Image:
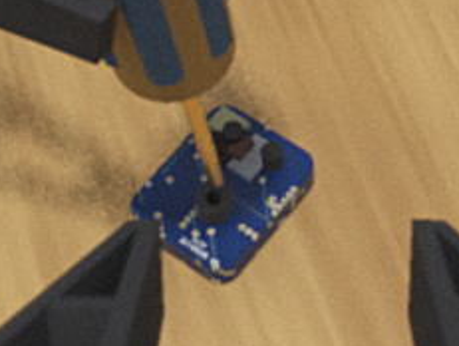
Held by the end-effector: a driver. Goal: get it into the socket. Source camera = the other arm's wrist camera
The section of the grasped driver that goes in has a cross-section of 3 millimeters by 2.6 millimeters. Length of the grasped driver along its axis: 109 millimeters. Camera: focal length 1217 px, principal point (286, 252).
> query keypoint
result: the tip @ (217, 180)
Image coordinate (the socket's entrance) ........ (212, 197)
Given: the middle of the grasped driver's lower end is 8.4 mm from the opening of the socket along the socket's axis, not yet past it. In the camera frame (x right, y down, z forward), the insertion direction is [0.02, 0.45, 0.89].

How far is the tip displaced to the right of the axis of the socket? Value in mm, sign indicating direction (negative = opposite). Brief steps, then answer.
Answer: Tip at (217, 180), socket at (212, 197)
Gap along the axis ≈ 8.4 mm
Pushed straight in, it lands at (220, 201)
Its miss has a component of 6.5 px to the right
Scale that way ≈ 4.98 px/mm
Offset = 6.5 / 4.98 = 1.3 mm
Answer: +1.3
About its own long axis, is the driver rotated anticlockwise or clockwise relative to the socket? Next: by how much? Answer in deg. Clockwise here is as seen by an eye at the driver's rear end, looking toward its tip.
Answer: Hard to tell from this view: somewhere between 10 degrees clockwise and 26 degrees anticlockwise. I'd look again from closer, or from another side.
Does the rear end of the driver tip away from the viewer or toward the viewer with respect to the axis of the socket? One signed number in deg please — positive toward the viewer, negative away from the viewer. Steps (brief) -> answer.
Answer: Tip at (217, 180)
50 mm back along its center line: (172, 43)
If it were straight, that would be at (193, 22)
The difference has a component of 17.4 px toward the viewer
At about 5.14 px/mm, that's 17.4 / 5.14 = 3.4 mm
Its rear end leans asin(3.4 / 50) = 4° that way, so its tip points away from the viewer
Answer: +4
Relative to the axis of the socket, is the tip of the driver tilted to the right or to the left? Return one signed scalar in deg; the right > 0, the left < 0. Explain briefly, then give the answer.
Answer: Tip at (217, 180)
50 mm back along its center line: (172, 43)
If it were straight, that would be at (193, 22)
The difference has a component of 24.4 px to the left
At about 6.36 px/mm, that's 24.4 / 6.36 = 3.8 mm
Its rear end leans asin(3.8 / 50) = 4° that way, so its tip points to the right
Answer: +4
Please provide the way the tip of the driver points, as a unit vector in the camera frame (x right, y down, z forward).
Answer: [0.09, 0.37, 0.92]
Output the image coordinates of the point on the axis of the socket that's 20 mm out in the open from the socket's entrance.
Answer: (204, 145)
